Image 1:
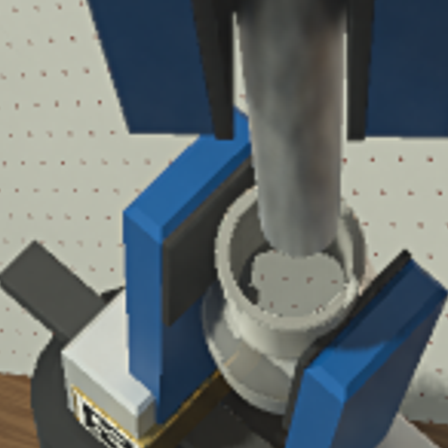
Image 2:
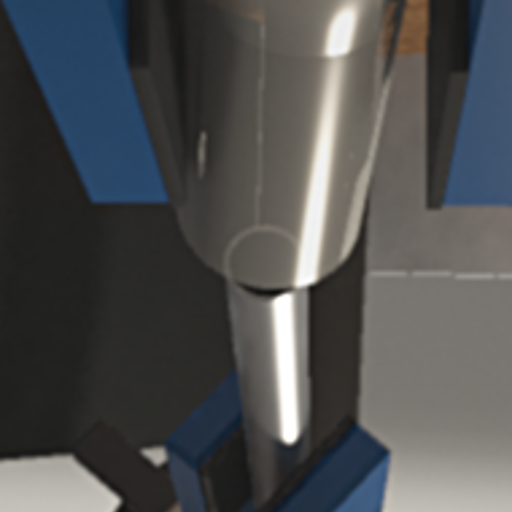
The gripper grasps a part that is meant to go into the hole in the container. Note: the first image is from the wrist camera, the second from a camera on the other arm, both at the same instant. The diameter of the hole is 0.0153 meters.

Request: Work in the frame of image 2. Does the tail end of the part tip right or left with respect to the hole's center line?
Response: right
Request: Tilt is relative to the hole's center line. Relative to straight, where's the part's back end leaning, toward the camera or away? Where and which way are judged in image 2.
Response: It's leaning away from the camera.
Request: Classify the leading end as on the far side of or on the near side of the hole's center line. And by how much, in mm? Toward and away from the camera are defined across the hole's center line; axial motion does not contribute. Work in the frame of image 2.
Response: far side, 2.3 mm
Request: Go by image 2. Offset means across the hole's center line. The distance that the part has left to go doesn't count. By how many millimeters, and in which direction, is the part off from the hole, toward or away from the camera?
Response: 2.3 mm away from the camera
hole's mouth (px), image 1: (291, 253)
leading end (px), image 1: (300, 218)
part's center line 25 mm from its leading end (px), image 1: (296, 132)
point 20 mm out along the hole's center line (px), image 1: (290, 222)
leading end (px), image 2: (265, 263)
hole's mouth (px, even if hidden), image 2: (268, 211)
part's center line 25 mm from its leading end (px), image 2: (272, 365)
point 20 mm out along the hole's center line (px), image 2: (255, 322)
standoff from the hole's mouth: 11.8 mm
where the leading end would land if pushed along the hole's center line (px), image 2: (273, 193)
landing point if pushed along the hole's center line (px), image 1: (300, 237)
